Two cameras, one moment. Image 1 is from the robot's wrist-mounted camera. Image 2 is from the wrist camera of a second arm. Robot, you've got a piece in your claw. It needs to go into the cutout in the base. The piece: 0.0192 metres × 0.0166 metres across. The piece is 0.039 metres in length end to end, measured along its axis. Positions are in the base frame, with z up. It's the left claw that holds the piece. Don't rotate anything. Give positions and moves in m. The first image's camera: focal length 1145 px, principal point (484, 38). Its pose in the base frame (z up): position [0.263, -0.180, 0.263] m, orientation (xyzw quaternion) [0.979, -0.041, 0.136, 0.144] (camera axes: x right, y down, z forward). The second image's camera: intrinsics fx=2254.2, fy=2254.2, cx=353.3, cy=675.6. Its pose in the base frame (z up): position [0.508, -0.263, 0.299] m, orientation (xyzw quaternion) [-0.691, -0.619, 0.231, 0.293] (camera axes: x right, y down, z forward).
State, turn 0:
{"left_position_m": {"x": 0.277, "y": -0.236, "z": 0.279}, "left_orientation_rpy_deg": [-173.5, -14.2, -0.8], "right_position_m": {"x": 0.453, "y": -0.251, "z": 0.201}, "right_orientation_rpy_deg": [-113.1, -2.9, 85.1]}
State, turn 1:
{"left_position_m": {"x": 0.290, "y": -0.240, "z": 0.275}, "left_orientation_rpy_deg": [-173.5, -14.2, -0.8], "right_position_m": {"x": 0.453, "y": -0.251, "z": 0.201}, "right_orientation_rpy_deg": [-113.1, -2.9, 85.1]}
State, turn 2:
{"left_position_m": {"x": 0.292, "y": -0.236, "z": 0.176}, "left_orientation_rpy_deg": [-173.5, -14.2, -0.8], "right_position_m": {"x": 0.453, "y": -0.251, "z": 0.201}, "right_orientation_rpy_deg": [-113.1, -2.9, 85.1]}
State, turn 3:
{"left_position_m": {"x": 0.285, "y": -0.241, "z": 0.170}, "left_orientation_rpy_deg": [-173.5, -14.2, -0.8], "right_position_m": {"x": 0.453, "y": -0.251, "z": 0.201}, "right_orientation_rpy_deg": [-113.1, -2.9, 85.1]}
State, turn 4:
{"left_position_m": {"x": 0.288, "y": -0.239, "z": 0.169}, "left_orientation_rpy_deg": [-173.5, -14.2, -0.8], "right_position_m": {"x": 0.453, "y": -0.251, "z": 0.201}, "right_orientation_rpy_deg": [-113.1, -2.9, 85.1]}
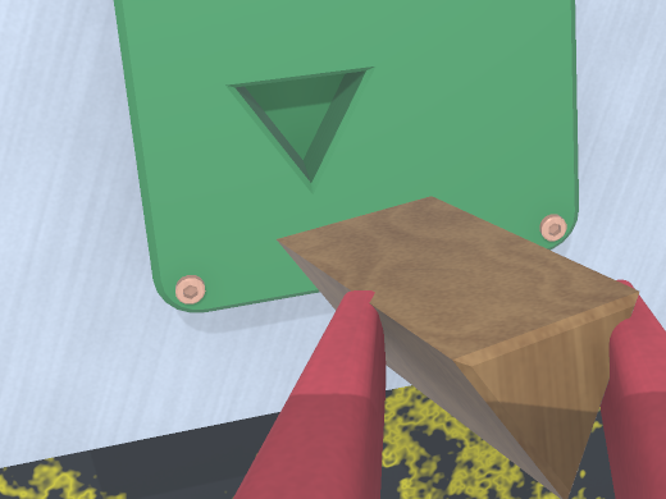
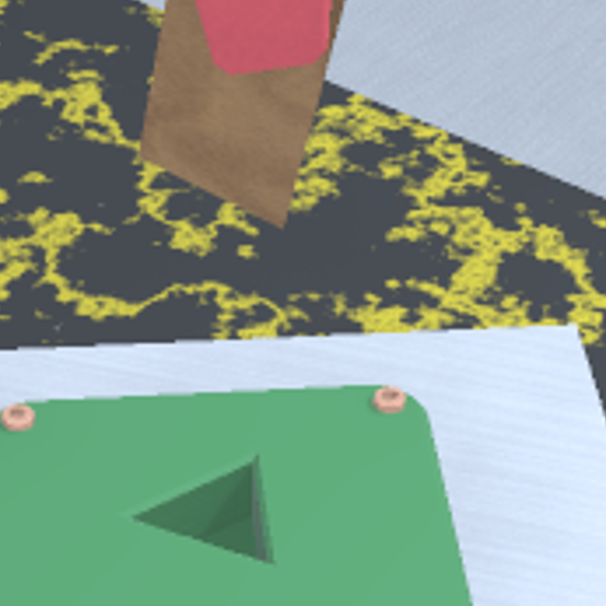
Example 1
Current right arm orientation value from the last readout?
[-113.1, -2.9, 85.1]
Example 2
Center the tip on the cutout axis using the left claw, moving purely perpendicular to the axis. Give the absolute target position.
{"x": 0.289, "y": -0.241, "z": 0.169}
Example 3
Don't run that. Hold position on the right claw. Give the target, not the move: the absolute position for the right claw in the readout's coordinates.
{"x": 0.453, "y": -0.251, "z": 0.201}
